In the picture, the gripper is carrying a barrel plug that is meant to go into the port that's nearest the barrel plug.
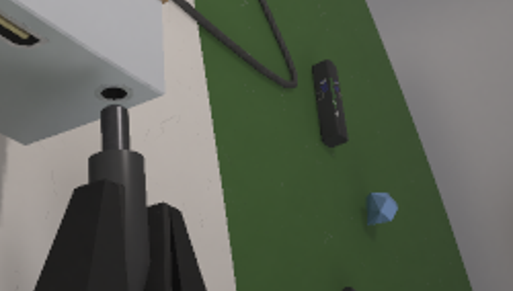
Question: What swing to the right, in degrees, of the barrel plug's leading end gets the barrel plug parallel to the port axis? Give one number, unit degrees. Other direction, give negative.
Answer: 3

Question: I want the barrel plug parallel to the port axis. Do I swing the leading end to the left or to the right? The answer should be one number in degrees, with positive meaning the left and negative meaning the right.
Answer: -3

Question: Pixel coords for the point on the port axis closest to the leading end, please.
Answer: [113, 130]

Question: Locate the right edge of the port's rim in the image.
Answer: [127, 93]

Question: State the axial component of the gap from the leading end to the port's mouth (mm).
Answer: 9 mm

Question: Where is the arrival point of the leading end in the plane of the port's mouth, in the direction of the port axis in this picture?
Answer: [115, 69]

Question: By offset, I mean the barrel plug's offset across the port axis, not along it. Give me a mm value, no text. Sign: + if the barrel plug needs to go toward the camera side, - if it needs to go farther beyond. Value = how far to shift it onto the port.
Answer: -10

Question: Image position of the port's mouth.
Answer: [113, 93]

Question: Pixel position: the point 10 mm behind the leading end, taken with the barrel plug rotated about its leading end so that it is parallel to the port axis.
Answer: [113, 153]

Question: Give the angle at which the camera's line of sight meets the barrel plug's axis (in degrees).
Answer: 65°
